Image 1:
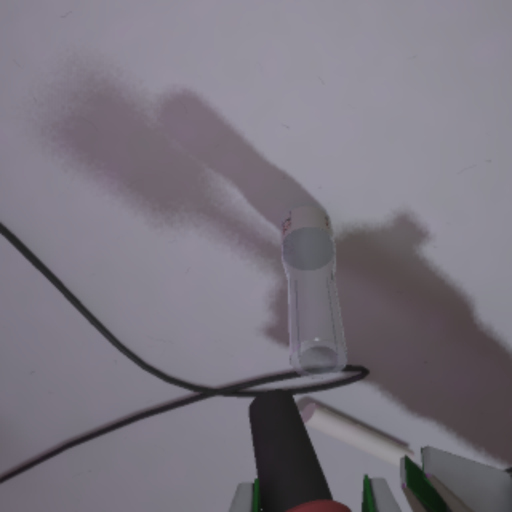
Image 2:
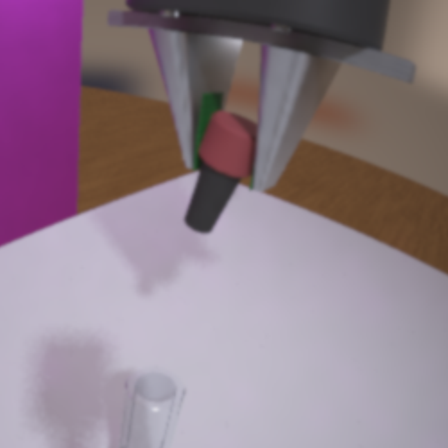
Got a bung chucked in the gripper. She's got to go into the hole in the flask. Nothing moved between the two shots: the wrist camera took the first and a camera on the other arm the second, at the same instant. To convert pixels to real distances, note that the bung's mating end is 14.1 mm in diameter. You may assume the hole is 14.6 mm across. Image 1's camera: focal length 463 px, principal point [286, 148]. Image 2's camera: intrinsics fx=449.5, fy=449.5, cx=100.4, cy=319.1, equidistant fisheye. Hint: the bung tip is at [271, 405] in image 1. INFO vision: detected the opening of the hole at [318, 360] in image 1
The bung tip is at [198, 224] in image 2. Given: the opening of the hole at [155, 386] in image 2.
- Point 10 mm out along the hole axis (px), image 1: [321, 384]
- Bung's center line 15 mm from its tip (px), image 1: [288, 468]
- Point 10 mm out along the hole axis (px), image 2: [159, 365]
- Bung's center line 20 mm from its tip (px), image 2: [218, 178]
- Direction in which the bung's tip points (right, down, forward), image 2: [-0.22, 0.65, 0.72]
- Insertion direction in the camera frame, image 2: [-0.04, 0.79, 0.61]
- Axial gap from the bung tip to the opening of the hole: 44.2 mm
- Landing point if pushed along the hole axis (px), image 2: [181, 320]
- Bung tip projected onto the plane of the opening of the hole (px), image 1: [273, 279]
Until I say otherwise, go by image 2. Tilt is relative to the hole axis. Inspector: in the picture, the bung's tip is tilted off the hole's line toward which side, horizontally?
Left
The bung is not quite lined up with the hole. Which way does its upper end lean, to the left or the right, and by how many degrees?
To the right, 12.5°
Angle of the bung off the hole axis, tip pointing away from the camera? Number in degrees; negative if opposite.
7.4
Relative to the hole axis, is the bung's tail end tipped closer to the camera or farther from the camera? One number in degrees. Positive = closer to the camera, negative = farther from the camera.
7.4
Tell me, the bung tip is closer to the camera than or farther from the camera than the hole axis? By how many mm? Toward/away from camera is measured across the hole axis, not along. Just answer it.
41.0 mm farther
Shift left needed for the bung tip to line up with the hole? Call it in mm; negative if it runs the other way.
4.8
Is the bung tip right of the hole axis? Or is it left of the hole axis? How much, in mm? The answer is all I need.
4.8 mm right
